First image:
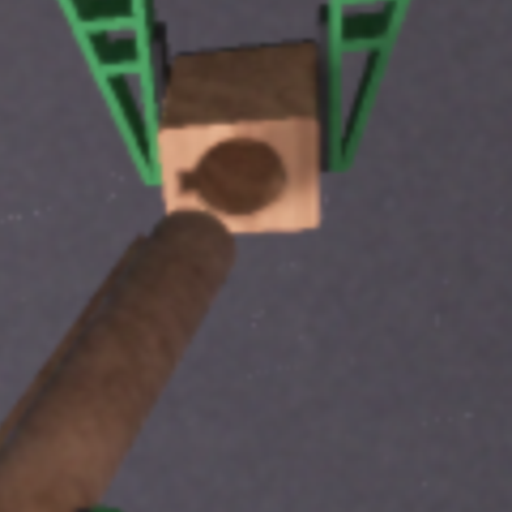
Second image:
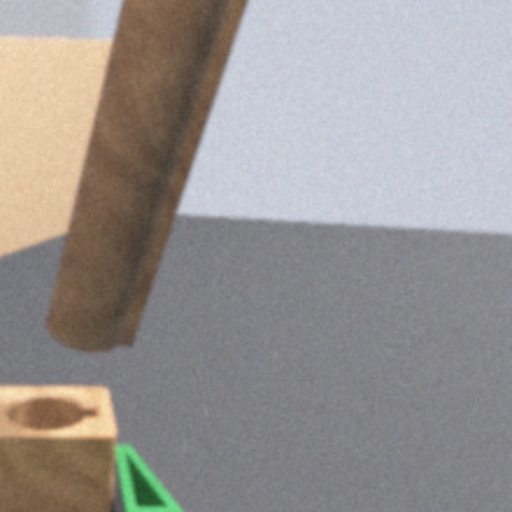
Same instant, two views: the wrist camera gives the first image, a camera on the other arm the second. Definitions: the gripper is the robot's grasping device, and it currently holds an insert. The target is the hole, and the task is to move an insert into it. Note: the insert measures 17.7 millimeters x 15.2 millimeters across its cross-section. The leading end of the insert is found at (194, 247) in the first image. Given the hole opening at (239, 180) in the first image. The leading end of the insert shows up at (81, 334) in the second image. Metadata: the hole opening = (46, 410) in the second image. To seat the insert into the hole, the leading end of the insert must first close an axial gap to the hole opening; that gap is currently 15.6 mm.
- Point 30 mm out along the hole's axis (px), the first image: (229, 283)
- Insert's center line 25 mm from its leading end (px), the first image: (146, 322)
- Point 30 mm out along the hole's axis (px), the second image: (46, 265)
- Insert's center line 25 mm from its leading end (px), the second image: (116, 210)
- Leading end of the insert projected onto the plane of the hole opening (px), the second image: (79, 404)
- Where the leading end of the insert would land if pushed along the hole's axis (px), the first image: (201, 196)
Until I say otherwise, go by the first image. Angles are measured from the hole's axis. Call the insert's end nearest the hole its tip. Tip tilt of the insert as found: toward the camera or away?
As found, the tip is tilted 5.7° away from the camera.
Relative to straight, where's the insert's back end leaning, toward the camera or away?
It's leaning toward the camera.
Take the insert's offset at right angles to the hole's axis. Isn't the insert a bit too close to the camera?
No
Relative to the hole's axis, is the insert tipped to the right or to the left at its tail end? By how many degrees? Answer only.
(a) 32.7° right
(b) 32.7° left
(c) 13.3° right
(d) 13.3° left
d
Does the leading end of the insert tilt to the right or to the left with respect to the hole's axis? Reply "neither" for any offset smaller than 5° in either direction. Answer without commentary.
Right
